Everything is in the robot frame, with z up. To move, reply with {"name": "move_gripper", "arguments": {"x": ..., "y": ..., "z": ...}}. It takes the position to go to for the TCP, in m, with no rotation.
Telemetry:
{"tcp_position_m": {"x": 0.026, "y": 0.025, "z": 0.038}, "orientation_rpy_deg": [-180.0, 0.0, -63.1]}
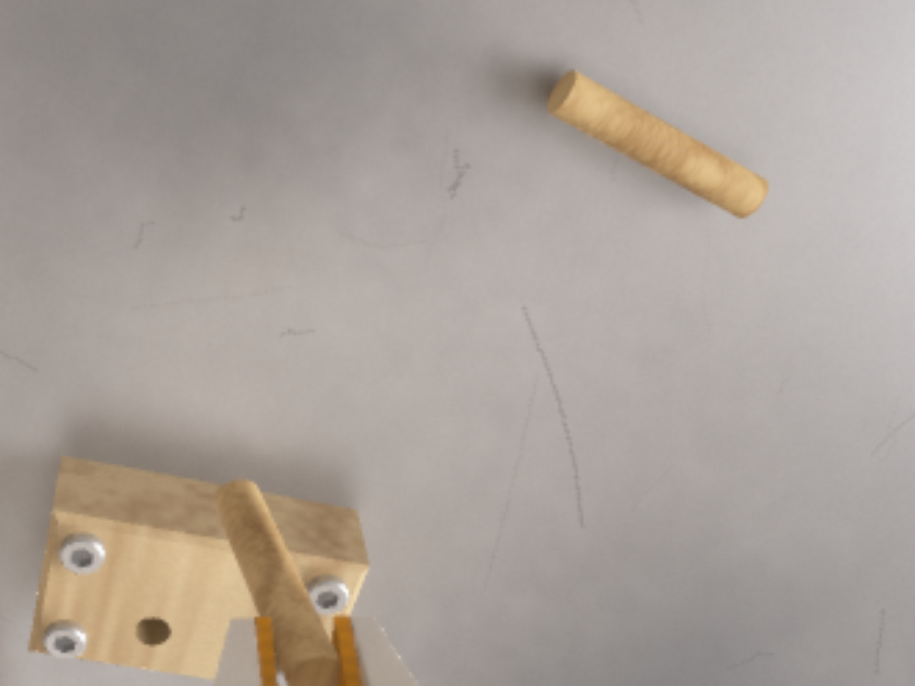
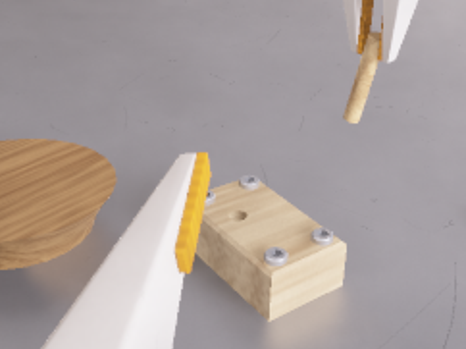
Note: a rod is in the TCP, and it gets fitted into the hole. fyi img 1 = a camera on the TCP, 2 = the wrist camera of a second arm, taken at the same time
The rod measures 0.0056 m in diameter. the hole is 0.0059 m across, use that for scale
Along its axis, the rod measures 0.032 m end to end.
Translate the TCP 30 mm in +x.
{"name": "move_gripper", "arguments": {"x": 0.056, "y": 0.025, "z": 0.038}}
